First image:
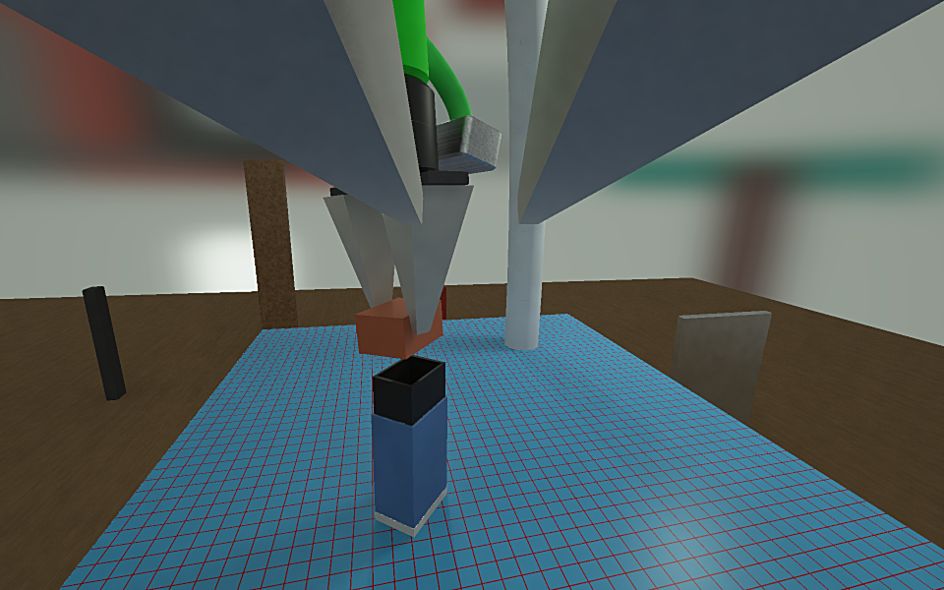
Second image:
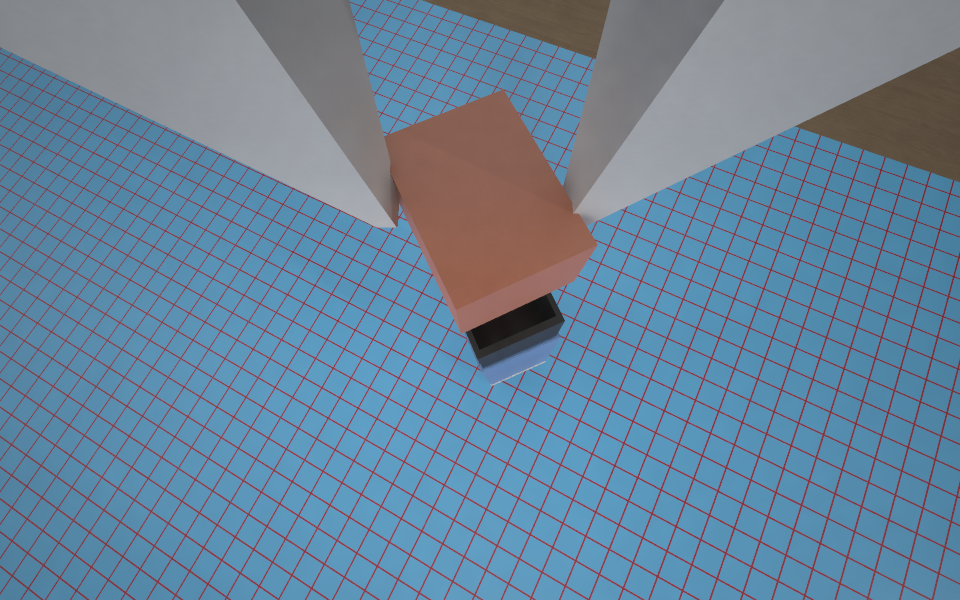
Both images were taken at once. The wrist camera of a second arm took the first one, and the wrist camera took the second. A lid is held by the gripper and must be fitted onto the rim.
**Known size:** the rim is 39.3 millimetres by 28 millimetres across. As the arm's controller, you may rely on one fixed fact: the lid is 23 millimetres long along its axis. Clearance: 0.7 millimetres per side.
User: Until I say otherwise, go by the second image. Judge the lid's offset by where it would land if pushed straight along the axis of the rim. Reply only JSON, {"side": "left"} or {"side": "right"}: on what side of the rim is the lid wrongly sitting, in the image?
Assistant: {"side": "left"}
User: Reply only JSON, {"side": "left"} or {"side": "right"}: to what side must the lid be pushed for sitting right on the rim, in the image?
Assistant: {"side": "right"}
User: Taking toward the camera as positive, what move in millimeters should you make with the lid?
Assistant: 6.7 mm
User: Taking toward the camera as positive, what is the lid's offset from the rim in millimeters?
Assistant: -6.7 mm
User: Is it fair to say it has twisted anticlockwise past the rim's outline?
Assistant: Yes
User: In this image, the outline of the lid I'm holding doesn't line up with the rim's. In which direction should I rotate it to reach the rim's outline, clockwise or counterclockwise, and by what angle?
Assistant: Clockwise, 2°.
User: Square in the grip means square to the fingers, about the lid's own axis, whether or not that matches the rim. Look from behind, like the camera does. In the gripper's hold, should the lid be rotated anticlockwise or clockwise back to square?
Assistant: It should be rotated clockwise by 26 degrees.
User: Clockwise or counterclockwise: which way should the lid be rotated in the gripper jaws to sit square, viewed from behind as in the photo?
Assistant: Clockwise
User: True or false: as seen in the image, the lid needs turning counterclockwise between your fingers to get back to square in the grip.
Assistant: False
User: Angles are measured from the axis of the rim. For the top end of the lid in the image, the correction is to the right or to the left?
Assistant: left
